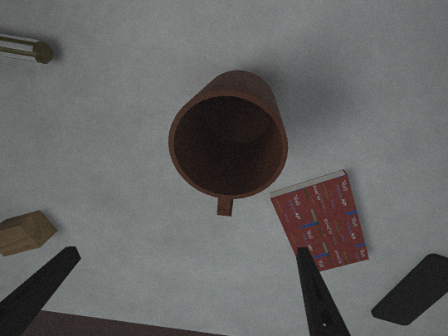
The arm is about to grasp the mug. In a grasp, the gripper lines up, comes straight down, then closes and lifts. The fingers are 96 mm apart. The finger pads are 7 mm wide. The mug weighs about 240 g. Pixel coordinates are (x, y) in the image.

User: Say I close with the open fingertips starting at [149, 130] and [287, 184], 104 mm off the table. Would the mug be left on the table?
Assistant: Yes.
